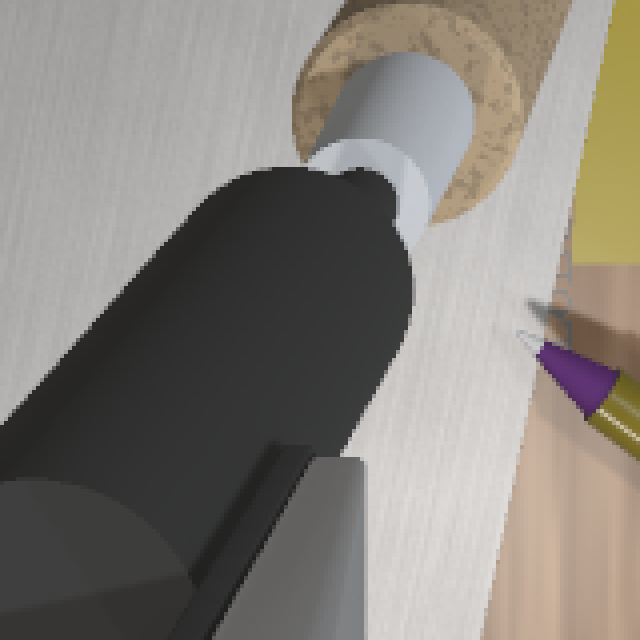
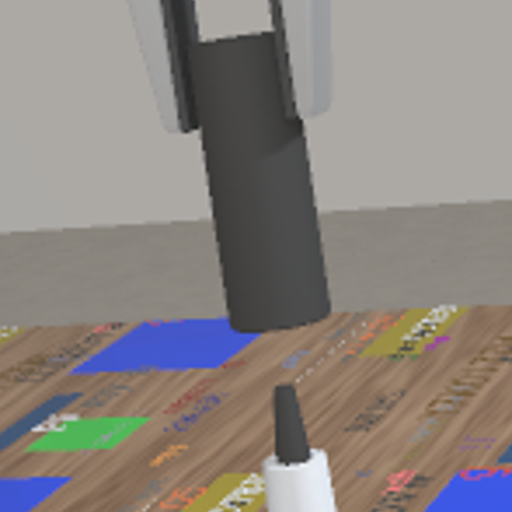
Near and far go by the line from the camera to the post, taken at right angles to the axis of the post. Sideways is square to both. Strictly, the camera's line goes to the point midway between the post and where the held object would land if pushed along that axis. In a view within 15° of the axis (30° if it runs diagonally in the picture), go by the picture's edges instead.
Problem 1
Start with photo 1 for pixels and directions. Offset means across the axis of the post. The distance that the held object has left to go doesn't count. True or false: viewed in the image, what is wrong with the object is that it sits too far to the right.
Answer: False
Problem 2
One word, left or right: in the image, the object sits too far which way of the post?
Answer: left
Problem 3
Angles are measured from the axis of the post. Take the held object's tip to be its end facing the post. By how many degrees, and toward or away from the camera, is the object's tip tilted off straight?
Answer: 2 degrees, away from the camera.
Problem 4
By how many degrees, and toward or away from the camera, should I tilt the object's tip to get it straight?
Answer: 2 degrees, toward the camera.
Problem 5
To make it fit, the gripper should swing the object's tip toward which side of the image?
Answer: Left
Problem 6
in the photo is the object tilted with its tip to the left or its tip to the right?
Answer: right
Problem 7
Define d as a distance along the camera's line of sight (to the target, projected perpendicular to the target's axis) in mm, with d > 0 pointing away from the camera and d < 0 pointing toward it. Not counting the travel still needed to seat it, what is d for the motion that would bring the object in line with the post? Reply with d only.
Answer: 2.3
